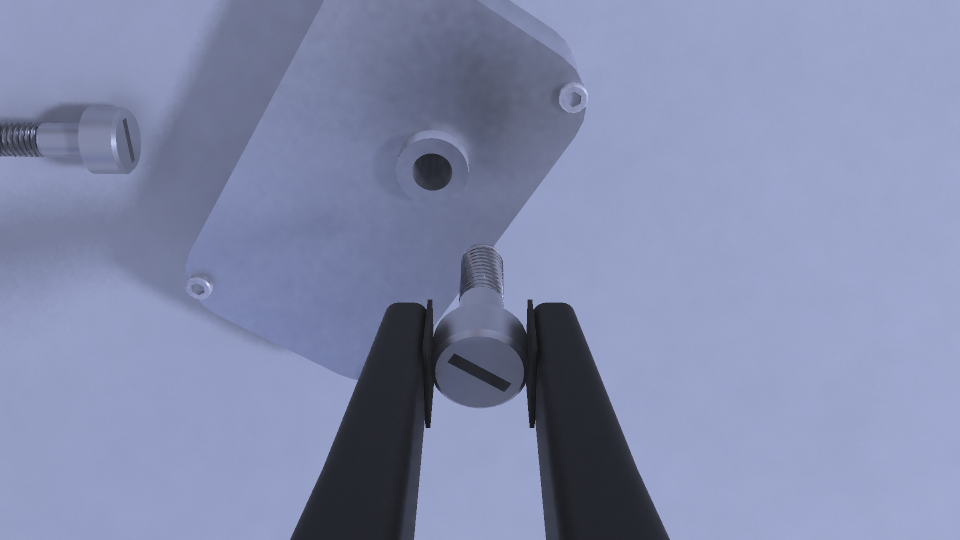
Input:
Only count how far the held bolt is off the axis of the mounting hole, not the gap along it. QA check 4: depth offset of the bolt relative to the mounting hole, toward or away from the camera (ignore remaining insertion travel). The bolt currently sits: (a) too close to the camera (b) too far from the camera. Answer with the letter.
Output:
b
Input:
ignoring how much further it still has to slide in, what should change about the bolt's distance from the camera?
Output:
make it closer
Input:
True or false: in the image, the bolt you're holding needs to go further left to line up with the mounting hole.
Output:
True
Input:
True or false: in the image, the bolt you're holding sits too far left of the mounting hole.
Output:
False
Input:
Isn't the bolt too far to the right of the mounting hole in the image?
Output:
Yes
